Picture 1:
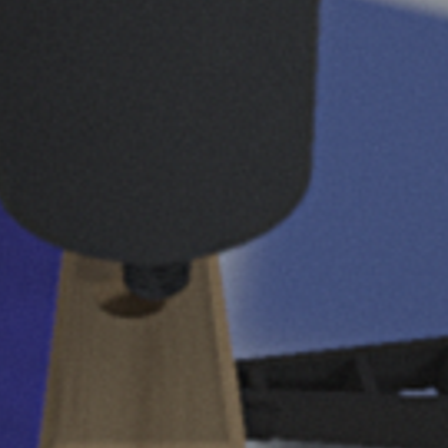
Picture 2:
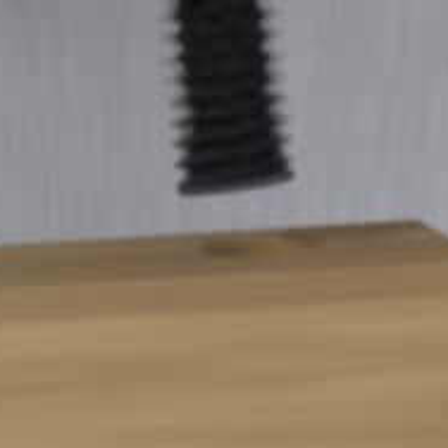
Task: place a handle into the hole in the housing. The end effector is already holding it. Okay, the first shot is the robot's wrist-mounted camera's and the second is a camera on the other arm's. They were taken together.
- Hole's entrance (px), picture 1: [131, 292]
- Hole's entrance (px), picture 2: [268, 245]
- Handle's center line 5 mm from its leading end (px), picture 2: [228, 106]
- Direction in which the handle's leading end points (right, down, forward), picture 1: [0.01, 0.83, 0.56]
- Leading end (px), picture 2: [235, 187]
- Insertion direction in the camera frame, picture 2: [0.05, 0.92, 0.38]
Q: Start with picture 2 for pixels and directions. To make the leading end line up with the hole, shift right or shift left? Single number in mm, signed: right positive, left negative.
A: 2.1
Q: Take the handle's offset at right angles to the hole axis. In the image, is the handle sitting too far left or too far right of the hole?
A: Left
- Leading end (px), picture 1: [156, 277]
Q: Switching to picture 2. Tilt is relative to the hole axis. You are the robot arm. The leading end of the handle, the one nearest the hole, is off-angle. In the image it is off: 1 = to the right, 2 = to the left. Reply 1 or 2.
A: 1
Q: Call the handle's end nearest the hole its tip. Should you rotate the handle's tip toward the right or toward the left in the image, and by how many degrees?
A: Toward the left, 5°
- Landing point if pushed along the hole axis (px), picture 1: [155, 307]
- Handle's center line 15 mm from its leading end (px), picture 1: [153, 167]
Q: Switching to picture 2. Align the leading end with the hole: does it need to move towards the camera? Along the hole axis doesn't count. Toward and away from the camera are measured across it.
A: No
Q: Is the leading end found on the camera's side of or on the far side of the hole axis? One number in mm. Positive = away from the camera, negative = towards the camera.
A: -3.2
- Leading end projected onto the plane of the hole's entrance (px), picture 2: [236, 254]
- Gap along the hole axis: 4.3 mm
